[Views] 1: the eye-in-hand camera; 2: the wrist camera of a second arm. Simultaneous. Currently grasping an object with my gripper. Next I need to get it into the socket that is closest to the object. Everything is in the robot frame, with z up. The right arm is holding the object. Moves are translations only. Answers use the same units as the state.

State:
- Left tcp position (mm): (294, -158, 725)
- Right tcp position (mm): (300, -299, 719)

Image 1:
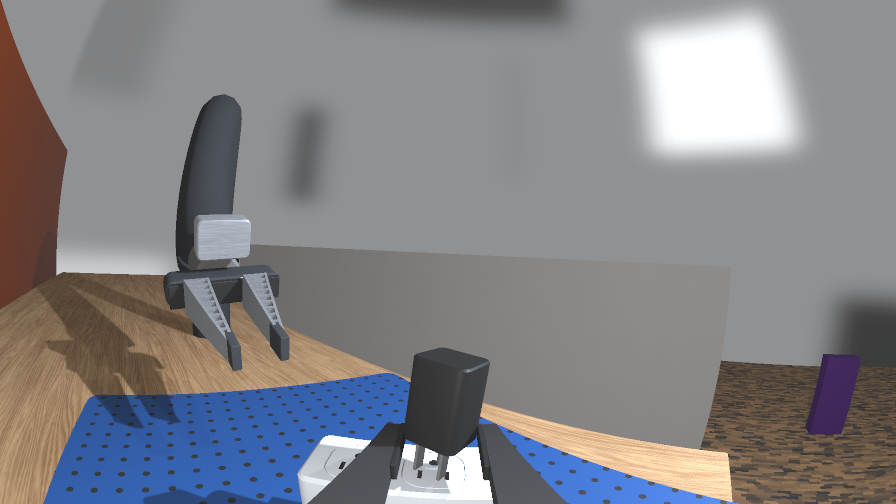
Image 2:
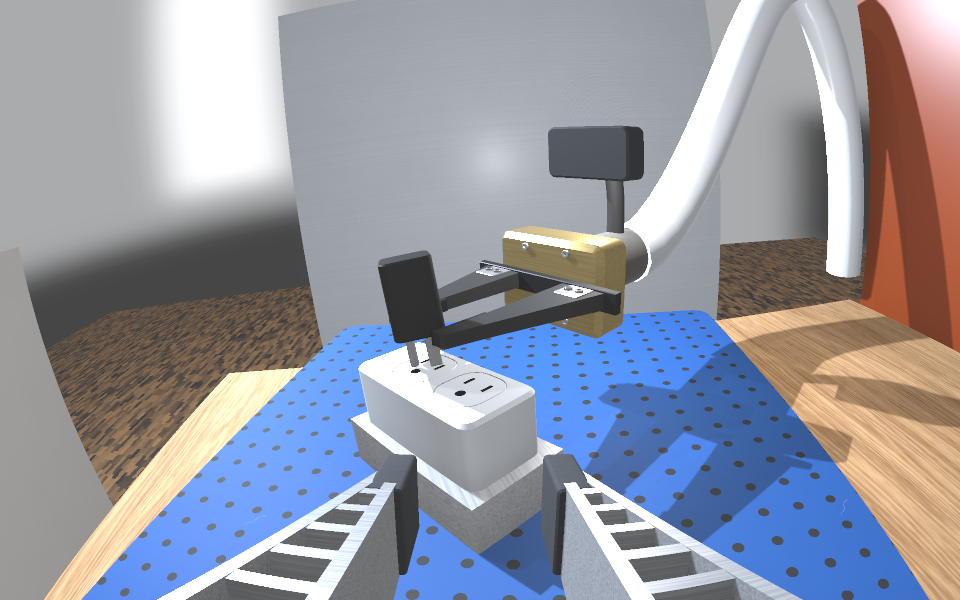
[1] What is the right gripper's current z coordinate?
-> 719
